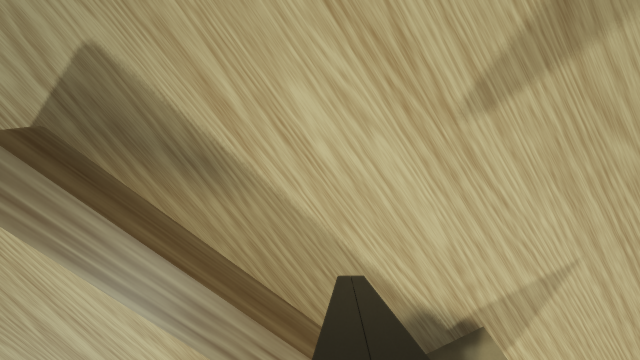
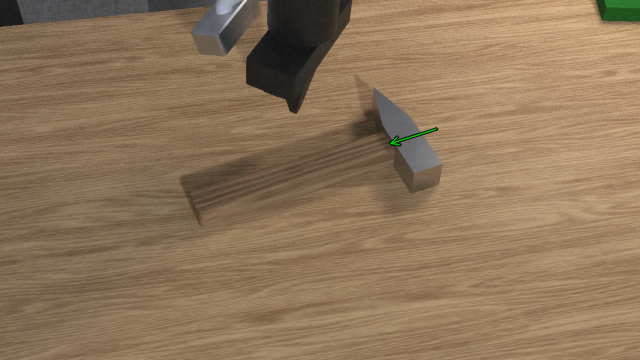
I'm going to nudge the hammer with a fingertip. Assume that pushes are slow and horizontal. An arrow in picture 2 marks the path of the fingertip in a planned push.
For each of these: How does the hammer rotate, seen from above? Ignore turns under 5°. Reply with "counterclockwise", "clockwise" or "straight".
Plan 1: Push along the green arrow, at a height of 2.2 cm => straight
